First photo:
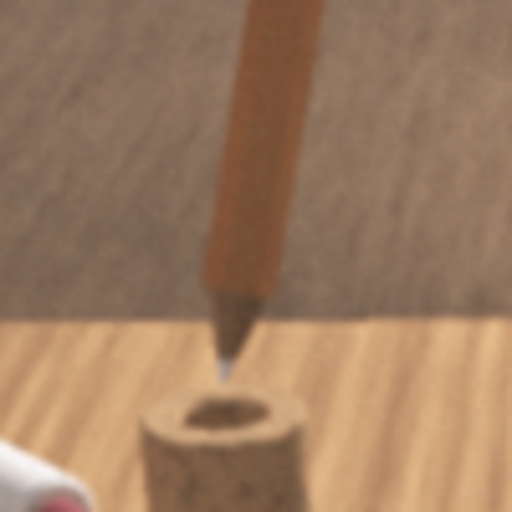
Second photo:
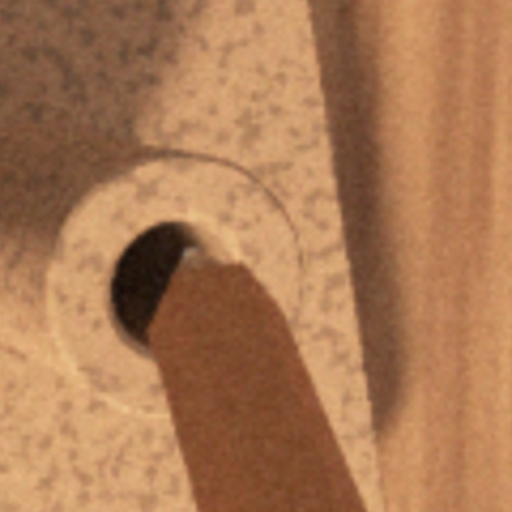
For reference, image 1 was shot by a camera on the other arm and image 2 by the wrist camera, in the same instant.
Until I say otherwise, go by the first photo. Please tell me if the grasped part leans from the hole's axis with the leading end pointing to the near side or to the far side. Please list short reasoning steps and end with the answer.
If it were straight, the grasped part would be seen about 69° from end-on
It's seen about 84° from end-on
Its tail end leans 84 - 69 = 15° to the far side, so its leading end points to the near side
Final answer: Near side
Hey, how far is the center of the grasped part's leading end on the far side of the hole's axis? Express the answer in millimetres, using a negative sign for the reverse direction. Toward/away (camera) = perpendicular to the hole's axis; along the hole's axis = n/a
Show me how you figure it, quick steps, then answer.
The first photo: leading end at (222, 382), hole at (222, 413)
The second photo: leading end at (191, 254), hole at (178, 287)
Let g be the gap along the axis, d the offset away from the first photo's camera, and s the offset to the right in the first photo
s ≈ 0.2 mm
In the first photo it looks 3.3 mm out along the axis: 0.93 g + 0.37 d = 3.3
In the second photo it looks -2.3 mm across the axis (down is positive): 0.84 d + 0.54 s = -2.3
Solving: g = 4.7 mm, d = -2.9 mm
Final answer: -2.9
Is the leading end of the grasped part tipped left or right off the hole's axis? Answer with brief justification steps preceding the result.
Leading end at (222, 382)
30 mm back along its center line: (269, 103)
If it were straight, that would be at (204, 109)
The difference has a component of 66.6 px right
At about 9.7 px/mm, that's 66.6 / 9.7 = 6.9 mm
Its tail end leans asin(6.9 / 30) = 13° that way, so its leading end points left
Final answer: Left
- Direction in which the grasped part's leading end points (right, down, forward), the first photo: [-0.18, 0.98, 0.09]
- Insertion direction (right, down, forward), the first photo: [0.01, 0.93, 0.37]
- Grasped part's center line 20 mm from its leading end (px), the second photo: (240, 396)
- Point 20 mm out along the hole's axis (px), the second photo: (292, 328)
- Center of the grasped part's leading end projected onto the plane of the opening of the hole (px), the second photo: (167, 247)
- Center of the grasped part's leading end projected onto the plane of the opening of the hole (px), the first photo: (225, 423)
